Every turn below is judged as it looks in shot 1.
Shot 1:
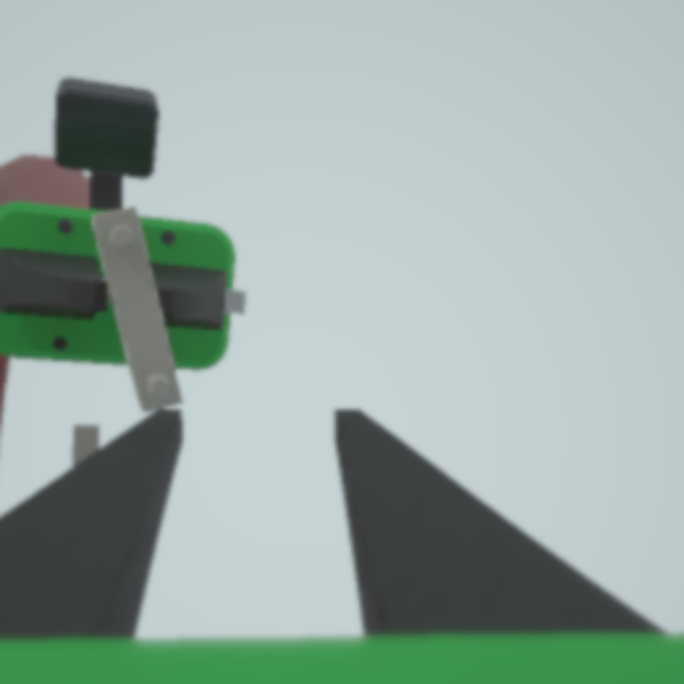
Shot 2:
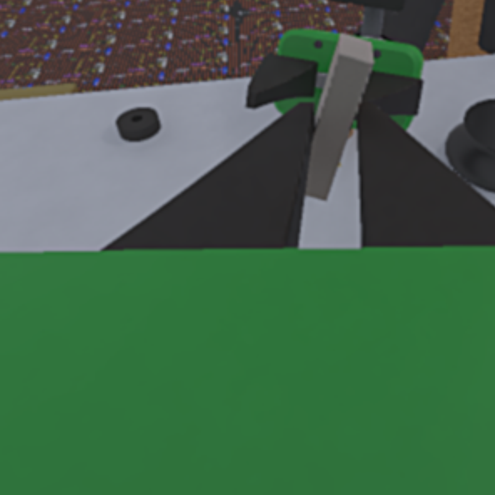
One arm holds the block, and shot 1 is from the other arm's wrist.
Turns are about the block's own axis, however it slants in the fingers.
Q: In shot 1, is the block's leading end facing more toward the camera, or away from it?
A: Toward
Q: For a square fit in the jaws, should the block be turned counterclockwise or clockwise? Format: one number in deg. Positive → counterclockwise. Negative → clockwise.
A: -17
